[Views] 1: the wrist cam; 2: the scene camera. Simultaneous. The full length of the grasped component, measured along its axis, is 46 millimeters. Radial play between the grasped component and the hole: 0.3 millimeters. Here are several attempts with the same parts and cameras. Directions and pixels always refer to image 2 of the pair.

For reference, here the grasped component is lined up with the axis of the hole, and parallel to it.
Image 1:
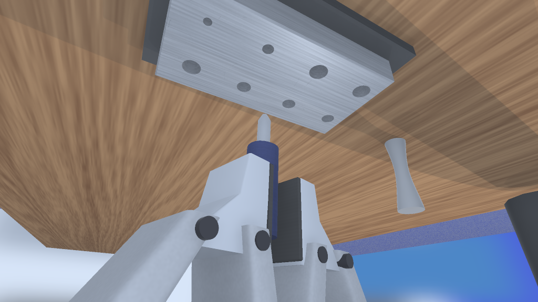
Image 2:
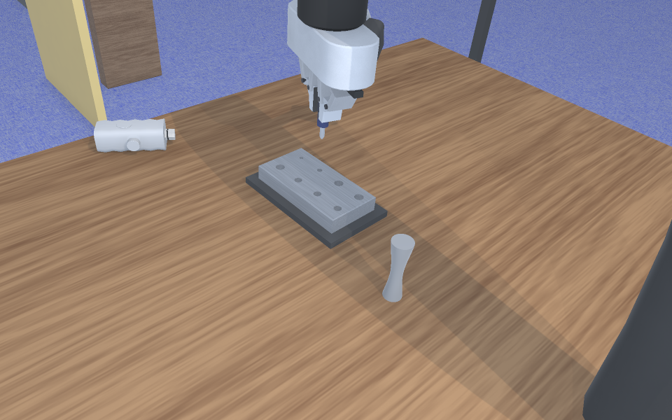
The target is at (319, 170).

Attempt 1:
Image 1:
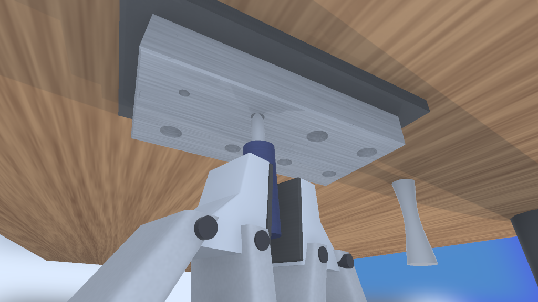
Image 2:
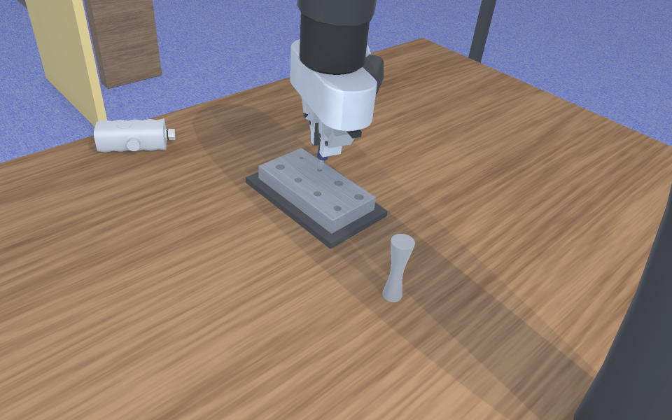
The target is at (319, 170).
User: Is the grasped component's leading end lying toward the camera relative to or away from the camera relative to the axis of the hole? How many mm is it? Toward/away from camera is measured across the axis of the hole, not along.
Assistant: 1.8 mm away

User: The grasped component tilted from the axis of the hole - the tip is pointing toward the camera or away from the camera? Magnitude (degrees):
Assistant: 2 degrees away

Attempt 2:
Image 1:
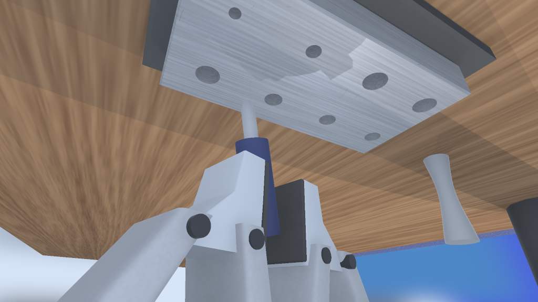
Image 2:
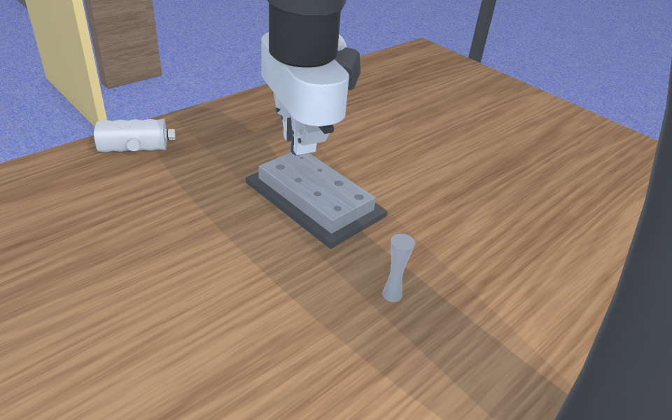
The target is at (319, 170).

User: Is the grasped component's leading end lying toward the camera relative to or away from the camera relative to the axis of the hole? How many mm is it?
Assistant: 3.2 mm toward

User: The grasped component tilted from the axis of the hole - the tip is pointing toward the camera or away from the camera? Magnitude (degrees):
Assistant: 19 degrees away
